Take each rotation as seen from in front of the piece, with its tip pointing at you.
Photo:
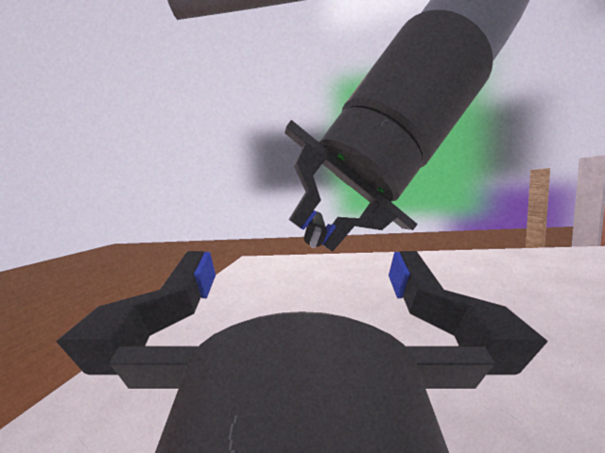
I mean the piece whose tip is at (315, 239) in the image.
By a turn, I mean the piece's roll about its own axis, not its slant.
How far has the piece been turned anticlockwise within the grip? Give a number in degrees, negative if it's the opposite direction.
20
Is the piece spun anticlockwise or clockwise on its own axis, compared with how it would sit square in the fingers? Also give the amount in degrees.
Anticlockwise, 20 degrees
